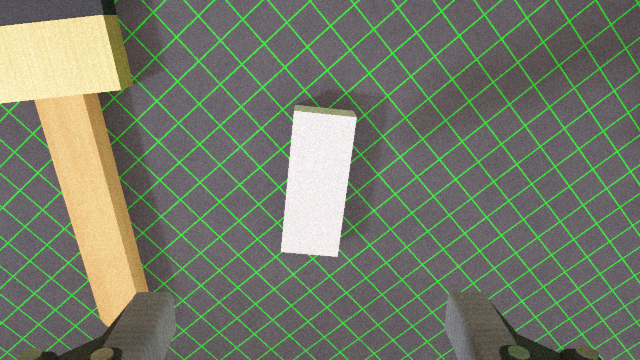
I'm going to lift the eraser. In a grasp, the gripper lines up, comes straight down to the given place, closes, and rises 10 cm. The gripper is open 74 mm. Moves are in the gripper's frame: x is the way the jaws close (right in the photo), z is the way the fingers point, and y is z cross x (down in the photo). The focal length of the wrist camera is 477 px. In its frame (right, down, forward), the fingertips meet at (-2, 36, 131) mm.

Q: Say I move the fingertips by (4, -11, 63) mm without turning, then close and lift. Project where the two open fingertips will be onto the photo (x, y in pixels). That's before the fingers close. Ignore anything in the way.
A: (223, 191) and (413, 192)

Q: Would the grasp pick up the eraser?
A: No
